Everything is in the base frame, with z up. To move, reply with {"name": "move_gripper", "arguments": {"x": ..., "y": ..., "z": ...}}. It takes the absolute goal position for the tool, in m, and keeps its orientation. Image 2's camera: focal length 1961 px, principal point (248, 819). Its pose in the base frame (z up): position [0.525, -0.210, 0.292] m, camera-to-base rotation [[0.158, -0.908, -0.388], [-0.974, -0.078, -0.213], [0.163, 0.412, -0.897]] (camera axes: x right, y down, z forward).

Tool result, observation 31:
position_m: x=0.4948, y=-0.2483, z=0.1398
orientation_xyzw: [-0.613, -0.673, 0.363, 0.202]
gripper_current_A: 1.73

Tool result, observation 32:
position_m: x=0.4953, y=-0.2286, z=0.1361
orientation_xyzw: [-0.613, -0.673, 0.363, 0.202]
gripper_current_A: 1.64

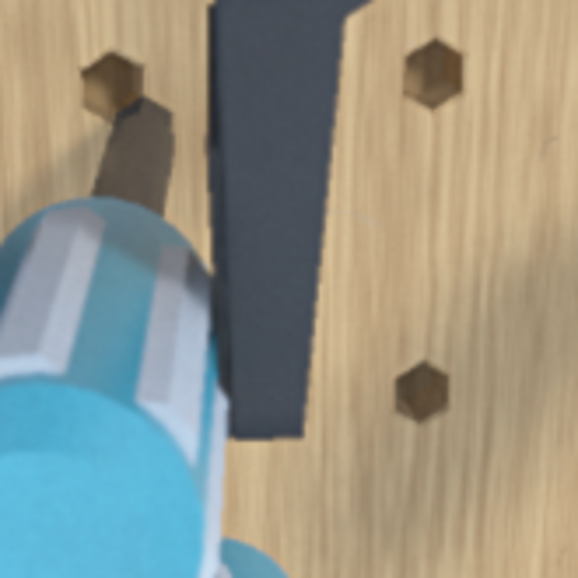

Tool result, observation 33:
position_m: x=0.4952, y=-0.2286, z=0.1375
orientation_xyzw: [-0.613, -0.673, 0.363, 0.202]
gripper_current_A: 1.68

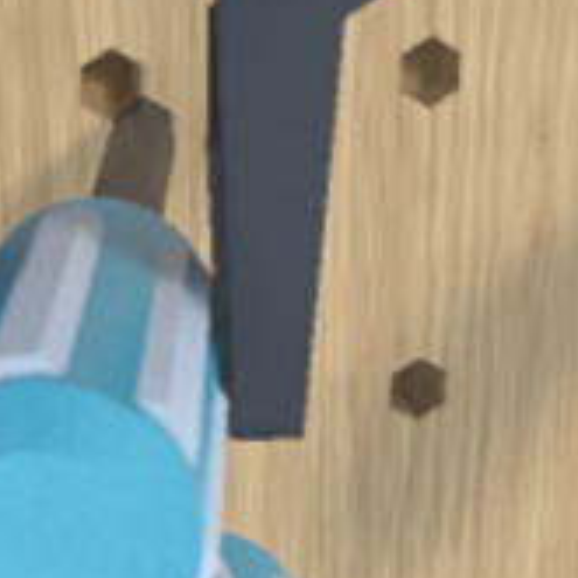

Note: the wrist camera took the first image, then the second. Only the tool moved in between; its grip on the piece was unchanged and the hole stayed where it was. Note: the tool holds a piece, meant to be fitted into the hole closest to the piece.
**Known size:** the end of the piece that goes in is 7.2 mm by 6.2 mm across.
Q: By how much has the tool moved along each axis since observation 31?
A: x=0.0004, y=0.0197, z=-0.0023
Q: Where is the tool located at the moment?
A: x=0.4952, y=-0.2286, z=0.1375
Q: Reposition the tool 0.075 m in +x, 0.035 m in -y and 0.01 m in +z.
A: {"name": "move_gripper", "arguments": {"x": 0.5702, "y": -0.2636, "z": 0.1475}}
